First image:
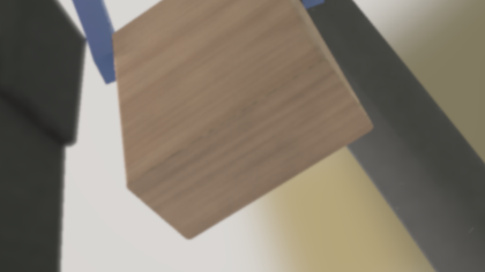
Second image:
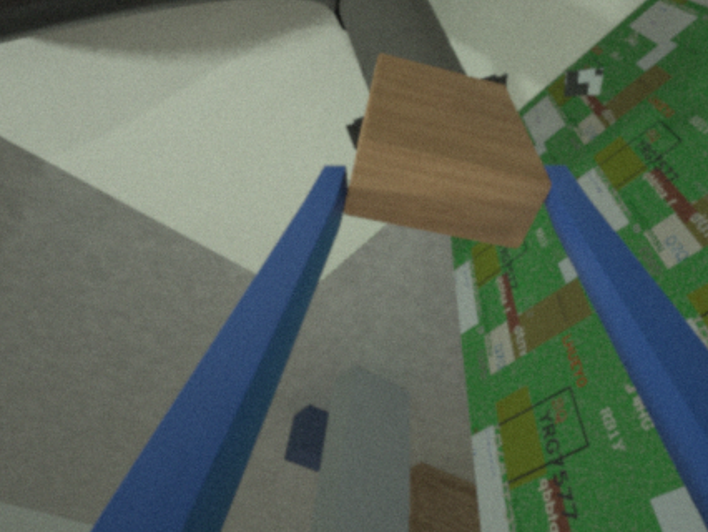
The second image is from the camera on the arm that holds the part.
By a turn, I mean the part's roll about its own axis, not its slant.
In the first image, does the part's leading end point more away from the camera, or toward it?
Toward
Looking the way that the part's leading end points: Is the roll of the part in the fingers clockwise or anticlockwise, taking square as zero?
Clockwise
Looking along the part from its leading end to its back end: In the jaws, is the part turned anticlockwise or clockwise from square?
Anticlockwise
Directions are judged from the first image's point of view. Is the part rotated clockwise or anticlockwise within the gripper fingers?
Anticlockwise
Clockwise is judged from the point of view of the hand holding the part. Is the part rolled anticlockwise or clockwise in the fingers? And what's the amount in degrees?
15.9° clockwise
